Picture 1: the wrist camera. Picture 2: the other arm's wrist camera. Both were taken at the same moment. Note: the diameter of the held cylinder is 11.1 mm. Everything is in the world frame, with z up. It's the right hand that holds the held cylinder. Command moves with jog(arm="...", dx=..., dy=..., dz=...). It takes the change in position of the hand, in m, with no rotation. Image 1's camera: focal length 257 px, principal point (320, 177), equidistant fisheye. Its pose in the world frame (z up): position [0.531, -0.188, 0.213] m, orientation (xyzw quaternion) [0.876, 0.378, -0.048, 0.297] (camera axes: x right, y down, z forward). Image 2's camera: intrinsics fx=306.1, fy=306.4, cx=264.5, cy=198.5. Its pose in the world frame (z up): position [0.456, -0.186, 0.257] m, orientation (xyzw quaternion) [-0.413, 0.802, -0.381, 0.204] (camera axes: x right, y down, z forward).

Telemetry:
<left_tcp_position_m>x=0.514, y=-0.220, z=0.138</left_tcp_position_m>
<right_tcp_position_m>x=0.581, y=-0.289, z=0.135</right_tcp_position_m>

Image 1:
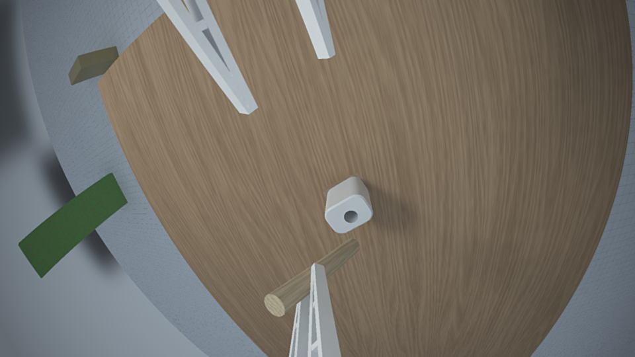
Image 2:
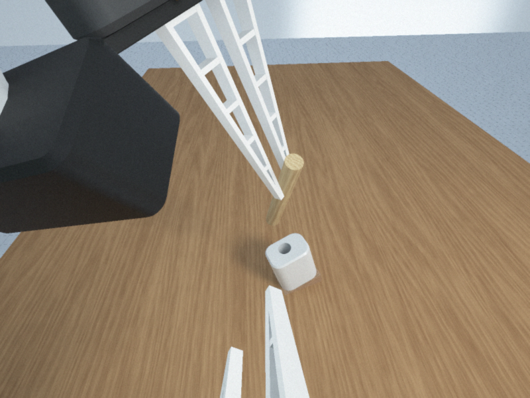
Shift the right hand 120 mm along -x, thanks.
jog(arm="right", dx=-0.120, dy=0.000, dz=0.000)
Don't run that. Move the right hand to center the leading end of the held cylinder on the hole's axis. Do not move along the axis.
jog(arm="right", dx=0.001, dy=-0.001, dz=0.000)
